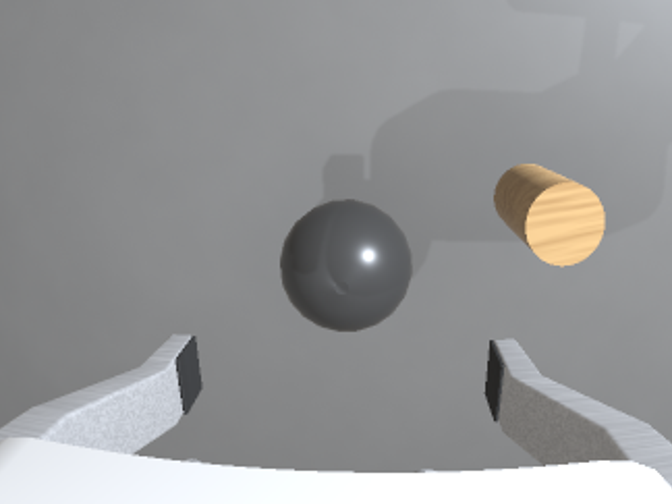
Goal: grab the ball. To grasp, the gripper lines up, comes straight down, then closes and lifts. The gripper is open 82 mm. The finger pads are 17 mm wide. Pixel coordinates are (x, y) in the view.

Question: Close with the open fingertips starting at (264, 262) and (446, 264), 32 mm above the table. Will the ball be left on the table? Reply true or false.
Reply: false
